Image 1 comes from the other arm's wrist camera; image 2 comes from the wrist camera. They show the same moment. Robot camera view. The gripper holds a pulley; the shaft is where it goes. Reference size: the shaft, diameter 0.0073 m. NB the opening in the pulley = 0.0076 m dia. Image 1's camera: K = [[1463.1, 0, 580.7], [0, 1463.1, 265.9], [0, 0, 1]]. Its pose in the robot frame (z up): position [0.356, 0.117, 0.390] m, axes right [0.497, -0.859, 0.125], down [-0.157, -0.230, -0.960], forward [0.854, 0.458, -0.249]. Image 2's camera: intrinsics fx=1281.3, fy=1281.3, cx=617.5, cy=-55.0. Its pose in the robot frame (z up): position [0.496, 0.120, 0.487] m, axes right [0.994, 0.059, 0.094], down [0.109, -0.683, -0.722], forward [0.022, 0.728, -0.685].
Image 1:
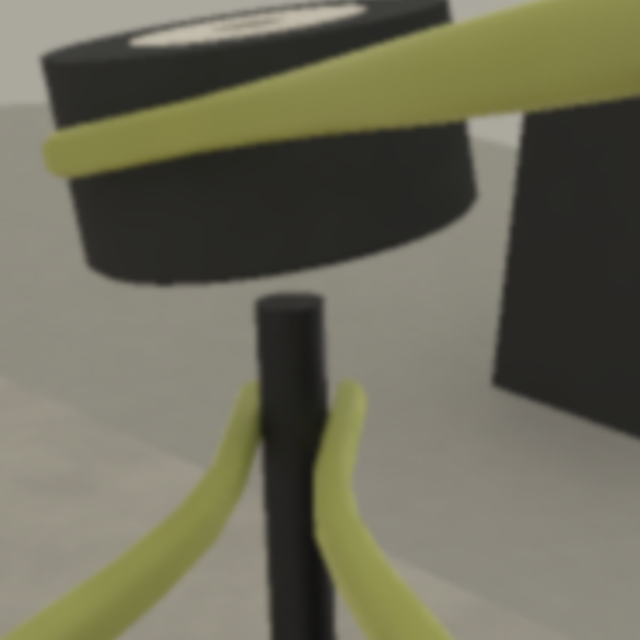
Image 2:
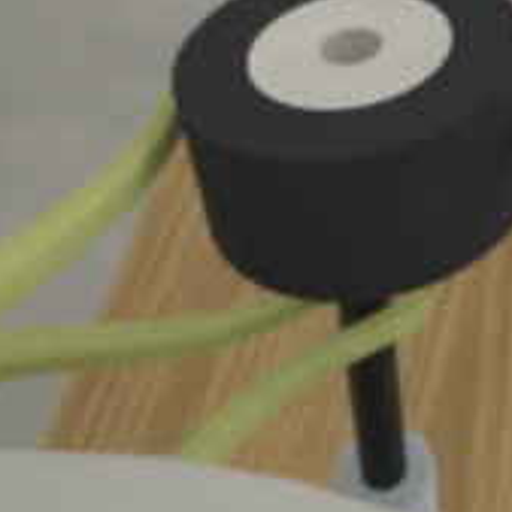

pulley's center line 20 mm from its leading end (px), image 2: (352, 57)
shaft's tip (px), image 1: (289, 300)
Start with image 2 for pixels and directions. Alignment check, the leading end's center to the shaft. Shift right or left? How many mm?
left, 3.0 mm
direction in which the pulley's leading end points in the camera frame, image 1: [0.13, 0.96, 0.27]
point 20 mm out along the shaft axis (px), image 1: (282, 110)
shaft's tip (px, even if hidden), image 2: (356, 233)
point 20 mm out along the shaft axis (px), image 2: (343, 122)
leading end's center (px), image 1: (287, 229)
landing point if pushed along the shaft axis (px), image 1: (289, 292)
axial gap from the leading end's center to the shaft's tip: 6.9 mm
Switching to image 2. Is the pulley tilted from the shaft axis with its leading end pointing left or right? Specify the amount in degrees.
right, 3°
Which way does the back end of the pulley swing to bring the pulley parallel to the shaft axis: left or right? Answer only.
right
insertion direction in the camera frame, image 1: [-0.01, 0.97, 0.25]
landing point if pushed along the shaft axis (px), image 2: (378, 221)
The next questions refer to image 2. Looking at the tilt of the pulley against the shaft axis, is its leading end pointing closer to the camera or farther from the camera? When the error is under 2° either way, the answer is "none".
closer
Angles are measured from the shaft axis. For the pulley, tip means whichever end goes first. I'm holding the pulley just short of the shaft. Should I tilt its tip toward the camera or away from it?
Away from the camera.
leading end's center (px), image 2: (375, 185)
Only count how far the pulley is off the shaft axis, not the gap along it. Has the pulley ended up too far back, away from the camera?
Yes
